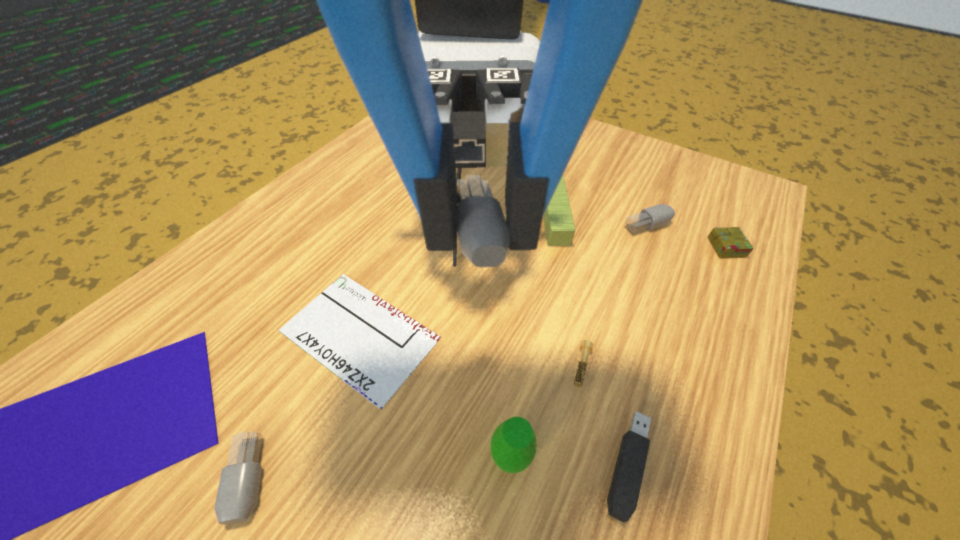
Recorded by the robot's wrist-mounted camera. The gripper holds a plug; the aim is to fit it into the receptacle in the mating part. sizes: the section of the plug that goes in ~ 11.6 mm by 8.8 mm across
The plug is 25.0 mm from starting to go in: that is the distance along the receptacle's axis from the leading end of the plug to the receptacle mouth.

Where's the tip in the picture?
[471, 187]

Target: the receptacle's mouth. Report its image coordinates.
[468, 153]

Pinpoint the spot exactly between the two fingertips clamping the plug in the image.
[481, 221]

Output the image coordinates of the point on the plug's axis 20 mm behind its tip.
[480, 220]

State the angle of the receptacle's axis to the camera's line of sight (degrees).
31°

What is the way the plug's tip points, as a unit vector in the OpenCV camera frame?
[-0.16, -0.72, 0.67]

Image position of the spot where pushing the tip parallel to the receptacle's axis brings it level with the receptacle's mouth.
[471, 152]

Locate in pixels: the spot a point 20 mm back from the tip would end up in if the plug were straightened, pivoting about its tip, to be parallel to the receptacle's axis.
[471, 221]

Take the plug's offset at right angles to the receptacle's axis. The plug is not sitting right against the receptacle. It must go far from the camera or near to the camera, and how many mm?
Far from the camera, by 0.8 mm.

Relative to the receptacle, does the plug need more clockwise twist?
No.

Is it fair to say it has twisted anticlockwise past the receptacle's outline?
No

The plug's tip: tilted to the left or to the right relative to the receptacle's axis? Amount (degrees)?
Left, 9°

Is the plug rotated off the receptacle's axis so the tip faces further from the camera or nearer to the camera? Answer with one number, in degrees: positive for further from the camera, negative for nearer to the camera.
1
